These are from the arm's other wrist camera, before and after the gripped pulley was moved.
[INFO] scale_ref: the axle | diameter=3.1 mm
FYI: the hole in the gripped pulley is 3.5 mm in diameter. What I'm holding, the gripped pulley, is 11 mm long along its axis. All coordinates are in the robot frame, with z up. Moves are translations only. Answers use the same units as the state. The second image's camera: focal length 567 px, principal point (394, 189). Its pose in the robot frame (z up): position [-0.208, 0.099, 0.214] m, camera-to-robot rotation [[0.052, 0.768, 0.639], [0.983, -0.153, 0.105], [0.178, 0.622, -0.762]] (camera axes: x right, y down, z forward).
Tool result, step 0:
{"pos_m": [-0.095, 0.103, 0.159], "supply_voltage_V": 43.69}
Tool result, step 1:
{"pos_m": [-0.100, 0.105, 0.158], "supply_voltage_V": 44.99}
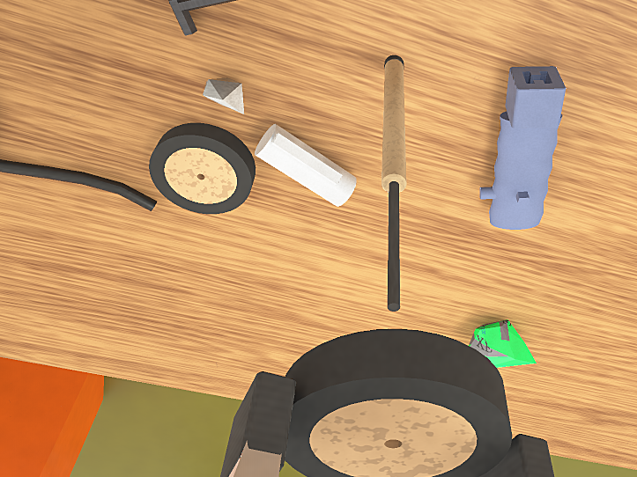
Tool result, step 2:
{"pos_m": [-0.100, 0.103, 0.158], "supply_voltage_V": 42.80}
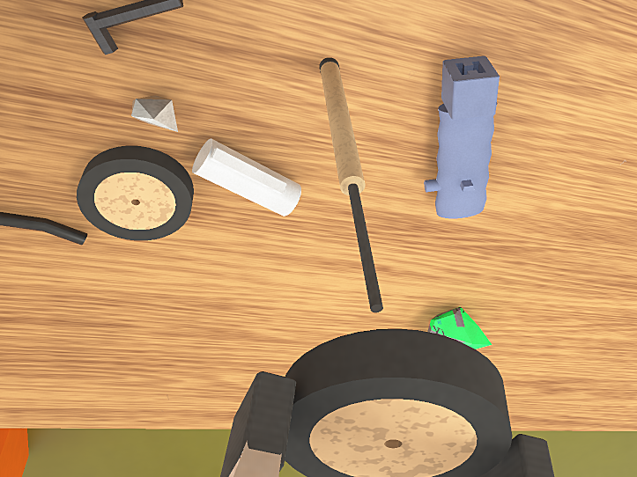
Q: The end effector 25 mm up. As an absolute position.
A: [-0.100, 0.103, 0.183]

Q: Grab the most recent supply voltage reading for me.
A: 42.80 V

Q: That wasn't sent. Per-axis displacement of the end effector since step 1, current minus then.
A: [0.000, -0.002, 0.000]
